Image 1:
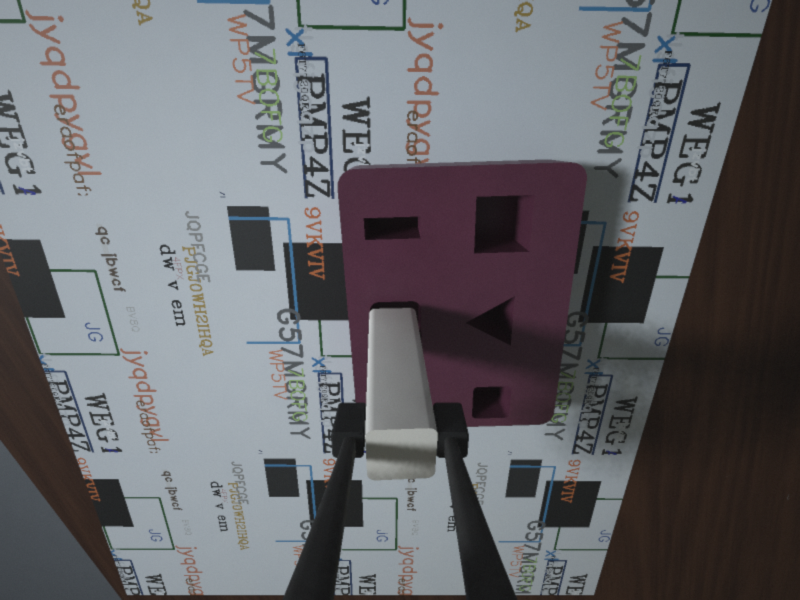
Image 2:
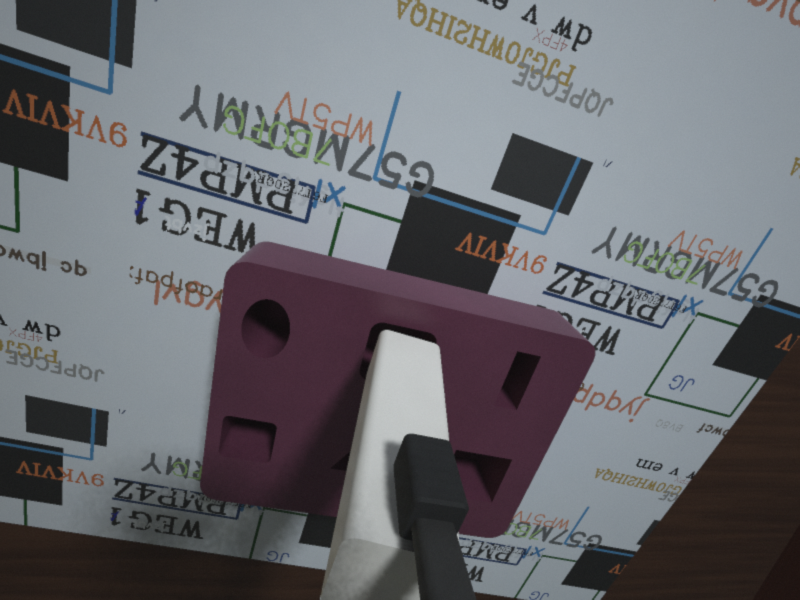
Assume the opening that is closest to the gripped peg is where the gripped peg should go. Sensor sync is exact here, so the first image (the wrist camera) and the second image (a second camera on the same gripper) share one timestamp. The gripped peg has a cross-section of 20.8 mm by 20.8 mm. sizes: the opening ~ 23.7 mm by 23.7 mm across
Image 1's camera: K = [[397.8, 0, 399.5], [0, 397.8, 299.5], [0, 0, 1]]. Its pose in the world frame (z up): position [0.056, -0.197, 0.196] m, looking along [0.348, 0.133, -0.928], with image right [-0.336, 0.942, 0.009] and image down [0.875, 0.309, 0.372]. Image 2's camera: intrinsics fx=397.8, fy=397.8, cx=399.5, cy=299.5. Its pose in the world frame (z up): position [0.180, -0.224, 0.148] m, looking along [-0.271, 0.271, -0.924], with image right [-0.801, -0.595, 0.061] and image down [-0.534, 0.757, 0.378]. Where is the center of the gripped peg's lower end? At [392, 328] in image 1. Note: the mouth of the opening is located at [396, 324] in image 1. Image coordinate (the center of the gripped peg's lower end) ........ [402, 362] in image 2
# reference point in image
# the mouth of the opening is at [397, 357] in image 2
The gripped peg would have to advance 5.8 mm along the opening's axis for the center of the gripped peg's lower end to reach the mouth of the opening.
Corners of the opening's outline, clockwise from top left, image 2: [373, 320], [439, 334], [420, 390], [357, 378]
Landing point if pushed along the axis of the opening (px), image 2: [401, 354]
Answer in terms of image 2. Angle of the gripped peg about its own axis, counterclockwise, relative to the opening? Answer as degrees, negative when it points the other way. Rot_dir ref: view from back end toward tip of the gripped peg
-2
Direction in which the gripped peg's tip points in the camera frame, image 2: [0.04, -0.39, 0.92]
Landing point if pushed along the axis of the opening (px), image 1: [392, 323]
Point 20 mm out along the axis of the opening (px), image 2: [401, 390]
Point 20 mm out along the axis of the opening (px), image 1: [395, 345]
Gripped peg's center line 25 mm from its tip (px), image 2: [399, 410]
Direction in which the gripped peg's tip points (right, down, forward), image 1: [-0.05, -0.46, 0.89]
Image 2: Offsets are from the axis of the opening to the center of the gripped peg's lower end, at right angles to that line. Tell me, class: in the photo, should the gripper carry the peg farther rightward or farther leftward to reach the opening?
It should carry it farther leftward.
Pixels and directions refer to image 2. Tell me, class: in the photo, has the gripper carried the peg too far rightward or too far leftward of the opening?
It has carried it too far rightward.
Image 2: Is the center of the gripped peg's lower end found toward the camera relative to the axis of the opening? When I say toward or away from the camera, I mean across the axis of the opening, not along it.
Yes
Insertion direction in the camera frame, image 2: [-0.06, -0.38, 0.92]
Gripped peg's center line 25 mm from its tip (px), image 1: [395, 361]
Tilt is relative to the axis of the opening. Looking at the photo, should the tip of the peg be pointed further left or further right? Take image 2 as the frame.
It should be pointed further left.
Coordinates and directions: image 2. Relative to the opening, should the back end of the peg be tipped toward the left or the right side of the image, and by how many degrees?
Toward the right side, 6 degrees
